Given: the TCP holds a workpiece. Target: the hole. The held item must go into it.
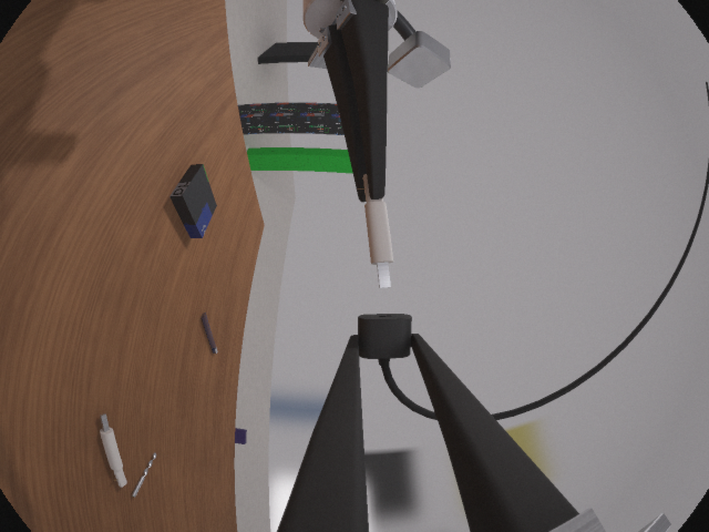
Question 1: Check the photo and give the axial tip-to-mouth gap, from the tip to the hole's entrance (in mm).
14.5 mm
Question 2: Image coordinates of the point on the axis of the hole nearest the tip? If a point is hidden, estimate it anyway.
[385, 287]
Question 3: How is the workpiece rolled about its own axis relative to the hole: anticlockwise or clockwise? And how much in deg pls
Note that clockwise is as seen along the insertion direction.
Unclear from this view: probably between 28 degrees clockwise and 19 degrees anticlockwise. A closer look or another angle would help.
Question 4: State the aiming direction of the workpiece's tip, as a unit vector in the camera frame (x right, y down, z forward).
[0.10, 0.98, -0.15]
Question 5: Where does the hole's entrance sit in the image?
[385, 316]
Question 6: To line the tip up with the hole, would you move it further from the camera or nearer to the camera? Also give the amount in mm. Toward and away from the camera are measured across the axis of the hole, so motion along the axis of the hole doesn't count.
Can't tell exactly from this view: somewhere between 4.0 mm nearer and 8.0 mm further. A closer look or another angle would help.
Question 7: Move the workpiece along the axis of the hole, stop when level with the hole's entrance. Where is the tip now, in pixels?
[384, 316]
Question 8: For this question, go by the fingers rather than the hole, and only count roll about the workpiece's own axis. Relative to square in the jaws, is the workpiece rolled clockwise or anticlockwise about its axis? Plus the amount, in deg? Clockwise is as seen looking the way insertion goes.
Can't tell exactly from this view: probably between 61 degrees clockwise and 15 degrees clockwise. I'd look again from closer, or from another side.
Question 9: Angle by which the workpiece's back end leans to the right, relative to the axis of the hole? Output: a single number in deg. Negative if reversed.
-7
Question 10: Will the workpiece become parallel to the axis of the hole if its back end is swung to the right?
Yes
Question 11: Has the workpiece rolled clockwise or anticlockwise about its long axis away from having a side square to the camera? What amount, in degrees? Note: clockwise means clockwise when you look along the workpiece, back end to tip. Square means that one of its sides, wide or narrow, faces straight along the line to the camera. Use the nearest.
Hard to tell from this view: somewhere between 1 degree anticlockwise and 48 degrees anticlockwise. I'd look again from closer, or from another side.
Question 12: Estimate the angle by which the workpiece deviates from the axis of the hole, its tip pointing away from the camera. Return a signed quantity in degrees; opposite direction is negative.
-9
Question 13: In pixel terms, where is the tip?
[385, 287]
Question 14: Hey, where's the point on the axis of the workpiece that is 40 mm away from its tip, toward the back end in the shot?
[375, 210]
